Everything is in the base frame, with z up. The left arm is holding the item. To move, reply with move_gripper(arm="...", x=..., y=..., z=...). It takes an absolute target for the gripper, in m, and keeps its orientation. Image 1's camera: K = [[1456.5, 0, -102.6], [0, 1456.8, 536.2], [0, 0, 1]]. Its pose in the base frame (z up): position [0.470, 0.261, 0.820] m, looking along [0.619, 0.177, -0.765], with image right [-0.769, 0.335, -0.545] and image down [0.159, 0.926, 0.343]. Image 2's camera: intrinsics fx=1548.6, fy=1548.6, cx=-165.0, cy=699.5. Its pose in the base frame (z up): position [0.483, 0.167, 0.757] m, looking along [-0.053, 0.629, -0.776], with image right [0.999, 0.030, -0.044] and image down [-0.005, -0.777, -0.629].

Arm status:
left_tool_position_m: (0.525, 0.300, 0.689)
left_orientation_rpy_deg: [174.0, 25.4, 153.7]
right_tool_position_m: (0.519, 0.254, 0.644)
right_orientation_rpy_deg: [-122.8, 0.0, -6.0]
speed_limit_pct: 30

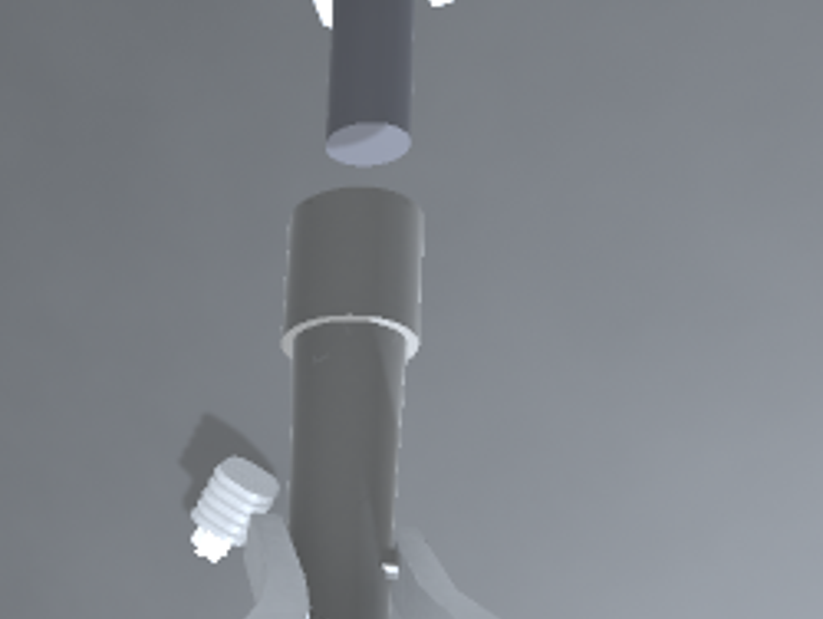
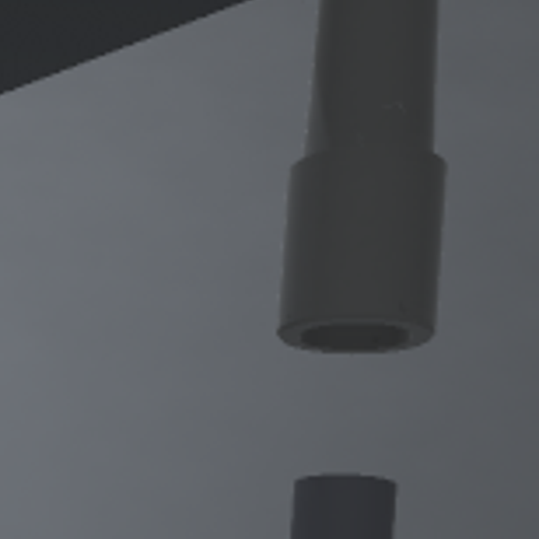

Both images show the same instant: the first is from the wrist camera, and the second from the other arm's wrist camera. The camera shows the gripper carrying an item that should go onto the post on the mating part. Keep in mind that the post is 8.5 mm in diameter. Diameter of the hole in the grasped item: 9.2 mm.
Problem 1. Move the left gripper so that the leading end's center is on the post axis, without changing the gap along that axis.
move_gripper(arm="left", x=0.526, y=0.303, z=0.685)
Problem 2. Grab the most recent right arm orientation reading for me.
[-122.8, 0.0, -6.0]
